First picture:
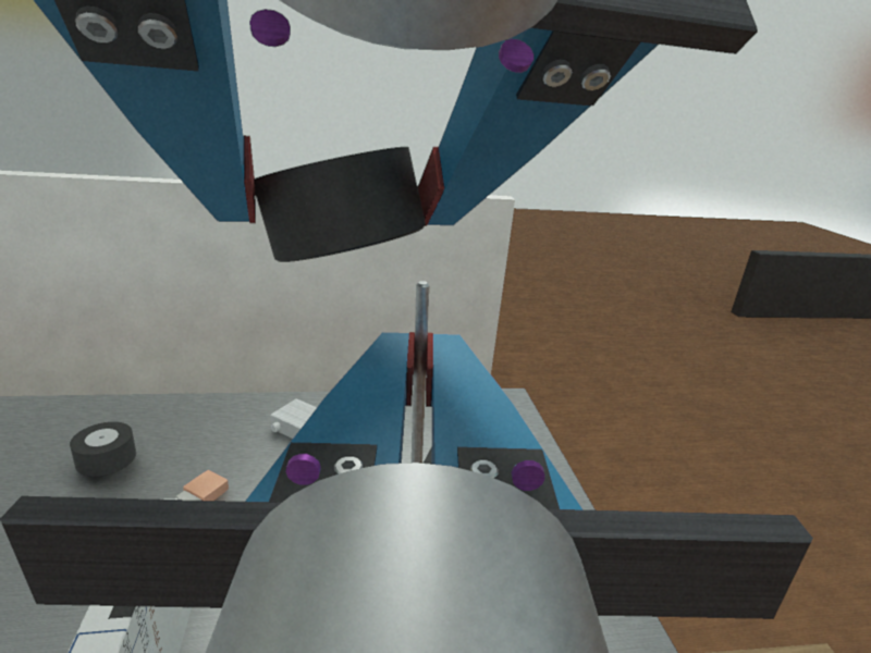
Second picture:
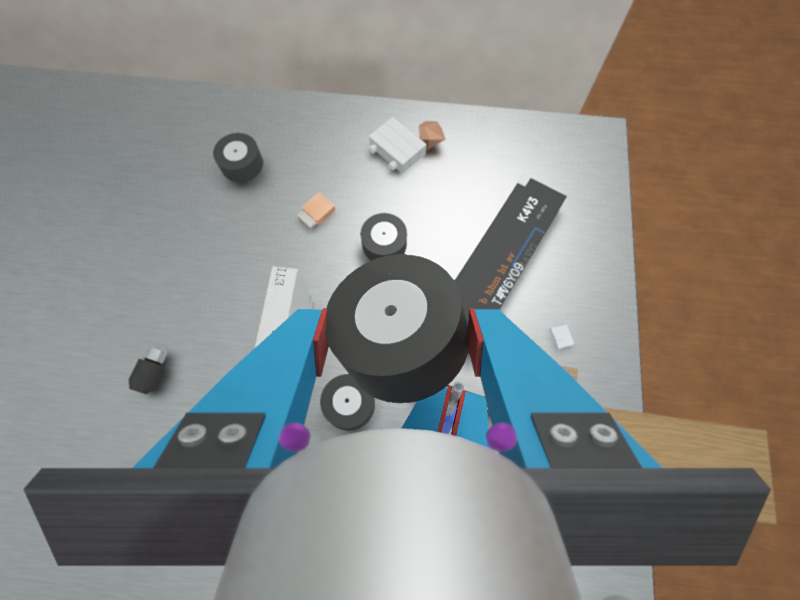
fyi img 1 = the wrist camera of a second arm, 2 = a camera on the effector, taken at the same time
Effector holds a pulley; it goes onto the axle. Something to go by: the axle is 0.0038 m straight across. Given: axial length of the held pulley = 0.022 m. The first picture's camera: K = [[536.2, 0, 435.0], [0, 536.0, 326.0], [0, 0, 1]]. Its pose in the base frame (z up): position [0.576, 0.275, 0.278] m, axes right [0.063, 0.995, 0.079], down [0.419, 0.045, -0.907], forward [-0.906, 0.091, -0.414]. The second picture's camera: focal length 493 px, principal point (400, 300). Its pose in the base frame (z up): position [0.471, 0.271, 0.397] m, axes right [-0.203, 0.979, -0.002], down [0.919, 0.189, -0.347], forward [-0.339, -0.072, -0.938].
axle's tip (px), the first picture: (422, 282)
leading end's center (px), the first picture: (351, 243)
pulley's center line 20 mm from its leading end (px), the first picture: (333, 171)
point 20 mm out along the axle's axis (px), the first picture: (425, 210)
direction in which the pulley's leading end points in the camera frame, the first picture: [0.21, 0.94, 0.26]
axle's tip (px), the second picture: (458, 386)
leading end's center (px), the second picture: (406, 343)
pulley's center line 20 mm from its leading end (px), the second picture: (392, 313)
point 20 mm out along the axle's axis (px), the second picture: (463, 374)
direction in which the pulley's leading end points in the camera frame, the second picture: [0.24, 0.54, 0.81]
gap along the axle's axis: 8 mm
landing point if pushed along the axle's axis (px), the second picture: (407, 349)
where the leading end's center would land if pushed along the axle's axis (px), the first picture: (352, 270)
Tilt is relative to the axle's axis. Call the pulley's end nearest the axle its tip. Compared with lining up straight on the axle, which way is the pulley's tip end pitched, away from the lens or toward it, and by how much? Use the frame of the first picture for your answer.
Toward the lens, 10.5°
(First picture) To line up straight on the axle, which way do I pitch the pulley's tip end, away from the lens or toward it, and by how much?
Away from the lens, 10.5°
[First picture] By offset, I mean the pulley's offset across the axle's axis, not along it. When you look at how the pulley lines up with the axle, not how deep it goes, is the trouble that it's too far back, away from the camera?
Yes
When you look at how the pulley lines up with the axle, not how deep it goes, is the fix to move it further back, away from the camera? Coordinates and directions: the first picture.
No
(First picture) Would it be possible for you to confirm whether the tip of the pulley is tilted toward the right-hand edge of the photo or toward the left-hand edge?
It is tilted toward the right-hand edge.
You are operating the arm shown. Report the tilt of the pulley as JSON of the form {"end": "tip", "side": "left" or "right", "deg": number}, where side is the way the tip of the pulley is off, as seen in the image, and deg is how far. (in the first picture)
{"end": "tip", "side": "right", "deg": 13.5}
